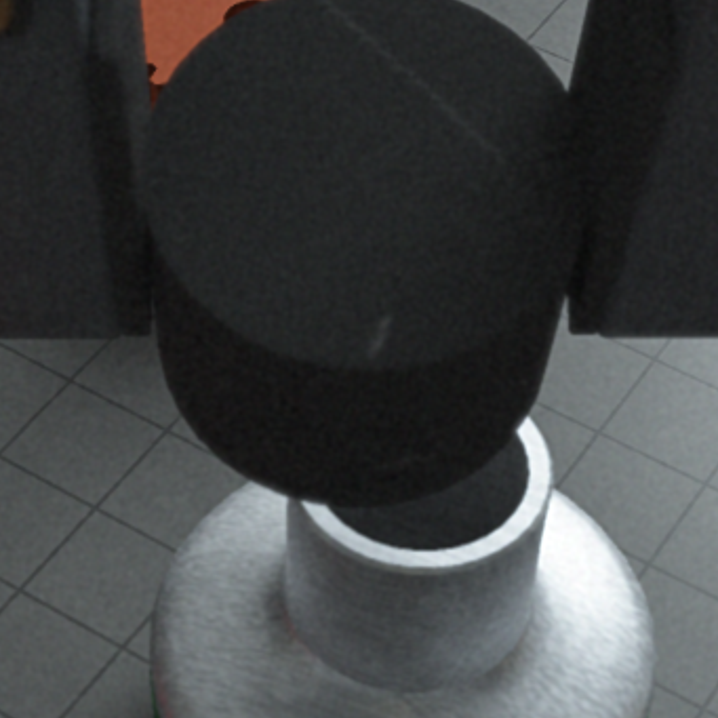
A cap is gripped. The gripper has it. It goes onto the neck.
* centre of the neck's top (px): (420, 465)
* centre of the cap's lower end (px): (353, 331)
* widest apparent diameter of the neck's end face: 256 px
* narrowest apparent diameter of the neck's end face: 195 px
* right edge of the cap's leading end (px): (547, 347)
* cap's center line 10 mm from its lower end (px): (359, 253)
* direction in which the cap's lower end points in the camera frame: [-0.02, 0.30, 0.96]
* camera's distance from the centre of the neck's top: 15.7 cm
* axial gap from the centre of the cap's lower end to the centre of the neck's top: 16.7 mm
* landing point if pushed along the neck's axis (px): (345, 484)
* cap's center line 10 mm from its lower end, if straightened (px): (359, 224)
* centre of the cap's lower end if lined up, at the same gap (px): (436, 312)

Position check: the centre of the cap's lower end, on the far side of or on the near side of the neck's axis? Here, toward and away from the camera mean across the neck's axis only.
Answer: near side

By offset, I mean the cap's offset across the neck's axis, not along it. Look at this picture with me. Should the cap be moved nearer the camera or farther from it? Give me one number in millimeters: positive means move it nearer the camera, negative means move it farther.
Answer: -2.5 mm

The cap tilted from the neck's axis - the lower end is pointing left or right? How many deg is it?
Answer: 1.2 deg left

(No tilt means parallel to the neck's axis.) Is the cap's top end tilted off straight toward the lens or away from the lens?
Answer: Toward the lens, 14.1 degrees.

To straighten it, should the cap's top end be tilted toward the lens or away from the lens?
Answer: Away from the lens, 14.1 degrees.

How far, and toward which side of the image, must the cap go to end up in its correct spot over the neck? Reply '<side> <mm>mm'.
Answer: right 5.9mm

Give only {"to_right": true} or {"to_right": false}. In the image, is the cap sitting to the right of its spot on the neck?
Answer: {"to_right": false}
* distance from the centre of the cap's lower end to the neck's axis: 6.4 mm
